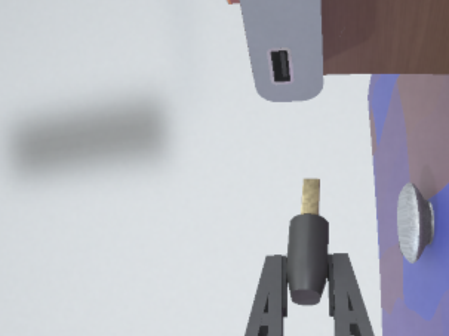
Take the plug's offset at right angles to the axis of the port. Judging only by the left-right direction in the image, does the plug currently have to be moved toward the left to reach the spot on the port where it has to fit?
Yes
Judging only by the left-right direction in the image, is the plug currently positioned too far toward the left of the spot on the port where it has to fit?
No
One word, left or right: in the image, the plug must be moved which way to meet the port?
left
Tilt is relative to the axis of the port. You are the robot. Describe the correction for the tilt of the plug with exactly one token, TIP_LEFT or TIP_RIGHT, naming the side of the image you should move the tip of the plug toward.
TIP_LEFT
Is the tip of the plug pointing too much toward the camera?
Yes
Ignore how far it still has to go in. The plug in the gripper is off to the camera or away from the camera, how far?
Away from the camera, 13.7 mm.
